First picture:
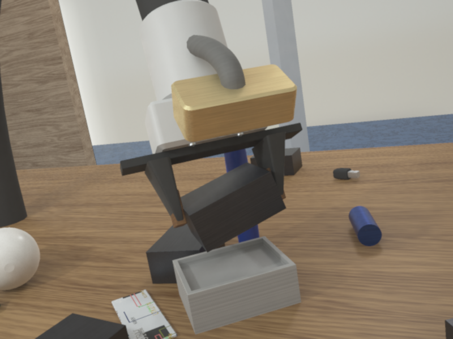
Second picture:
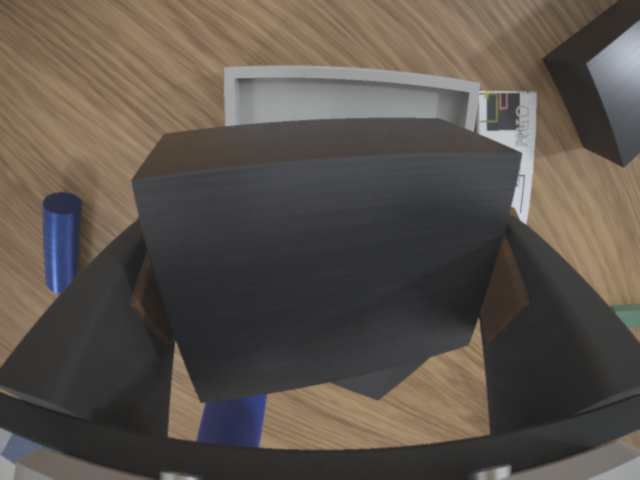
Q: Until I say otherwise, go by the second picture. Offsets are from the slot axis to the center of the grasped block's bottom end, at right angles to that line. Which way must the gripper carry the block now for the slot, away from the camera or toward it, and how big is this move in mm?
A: Toward the camera, 2.5 mm.

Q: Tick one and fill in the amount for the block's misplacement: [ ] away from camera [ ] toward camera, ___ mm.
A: Away from camera, 2.5 mm

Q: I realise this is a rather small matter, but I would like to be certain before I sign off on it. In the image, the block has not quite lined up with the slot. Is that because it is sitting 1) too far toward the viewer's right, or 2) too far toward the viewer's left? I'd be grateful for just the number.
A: 2

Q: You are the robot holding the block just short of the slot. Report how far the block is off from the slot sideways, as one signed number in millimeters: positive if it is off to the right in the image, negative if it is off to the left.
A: -10.6 mm

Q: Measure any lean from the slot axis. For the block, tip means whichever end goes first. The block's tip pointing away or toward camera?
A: toward

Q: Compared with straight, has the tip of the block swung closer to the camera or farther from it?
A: closer

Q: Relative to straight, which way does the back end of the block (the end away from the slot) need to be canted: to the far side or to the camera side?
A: Camera side

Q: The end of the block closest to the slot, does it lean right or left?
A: It leans left.

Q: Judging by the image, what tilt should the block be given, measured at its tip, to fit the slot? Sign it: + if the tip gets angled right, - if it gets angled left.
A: 15°

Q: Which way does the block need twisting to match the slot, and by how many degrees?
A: Clockwise, 2°

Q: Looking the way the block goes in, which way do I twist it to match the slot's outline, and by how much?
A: Clockwise, 2°

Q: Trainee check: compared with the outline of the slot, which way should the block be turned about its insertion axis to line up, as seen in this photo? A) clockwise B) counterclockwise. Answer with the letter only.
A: A
